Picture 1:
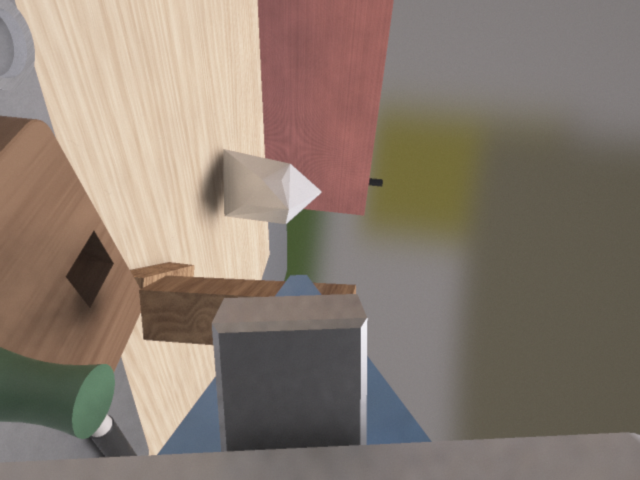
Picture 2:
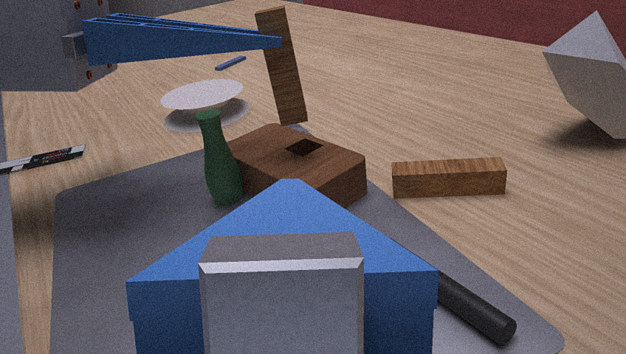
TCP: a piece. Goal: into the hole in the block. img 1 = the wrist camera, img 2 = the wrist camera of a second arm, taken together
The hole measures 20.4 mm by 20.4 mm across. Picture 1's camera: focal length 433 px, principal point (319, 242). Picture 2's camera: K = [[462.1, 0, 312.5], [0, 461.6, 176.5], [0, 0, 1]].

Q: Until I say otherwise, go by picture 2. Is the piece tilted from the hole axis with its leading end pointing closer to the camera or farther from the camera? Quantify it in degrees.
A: Closer, 6 degrees

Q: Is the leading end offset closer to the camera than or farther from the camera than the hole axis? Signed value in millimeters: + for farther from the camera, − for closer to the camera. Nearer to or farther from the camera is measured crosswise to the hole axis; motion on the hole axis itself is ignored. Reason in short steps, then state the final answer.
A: Picture 2: leading end at (294, 119), hole at (303, 147)
Picture 1: leading end at (155, 306), hole at (91, 269)
Let g be the gap along the axis, d the offset away from picture 2's camera, and s the offset to the right in picture 2
s ≈ -3.6 mm
In picture 2 it looks 18.6 mm out along the axis: 0.9 g + 0.44 d = 18.6
In picture 1 it looks 10.0 mm across the axis (down is positive): -0.93 d - 0.36 s = 10.0
Solving: g = 25.2 mm, d = -9.4 mm
So: -9.4

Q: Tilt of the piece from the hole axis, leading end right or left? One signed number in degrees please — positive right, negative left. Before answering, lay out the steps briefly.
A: Leading end at (294, 119)
50 mm back along its center line: (277, 43)
If it were straight, that would be at (283, 43)
The difference has a component of 6.0 px left
At about 1.64 px/mm, that's 6.0 / 1.64 = 3.7 mm
Its tail end leans asin(3.7 / 50) = 4° that way, so its leading end points right
So: 4

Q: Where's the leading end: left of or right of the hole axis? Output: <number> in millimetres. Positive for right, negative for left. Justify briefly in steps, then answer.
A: Leading end at (294, 119), hole at (303, 147)
Gap along the axis ≈ 25.4 mm
Pushed straight in, it lands at (299, 153)
Its miss has a component of 5.2 px left
Scale that way ≈ 1.44 px/mm
Offset = 5.2 / 1.44 = 3.6 mm
So: -3.6
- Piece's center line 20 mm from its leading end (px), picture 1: (208, 309)
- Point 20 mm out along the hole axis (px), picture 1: (145, 276)
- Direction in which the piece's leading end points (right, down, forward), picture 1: [-0.99, -0.03, 0.16]
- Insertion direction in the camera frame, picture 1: [-0.99, -0.11, 0.07]
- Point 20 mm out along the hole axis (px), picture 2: (300, 121)
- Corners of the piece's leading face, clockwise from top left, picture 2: (281, 118), (307, 113), (308, 121), (281, 126)
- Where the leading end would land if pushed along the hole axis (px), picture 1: (86, 297)
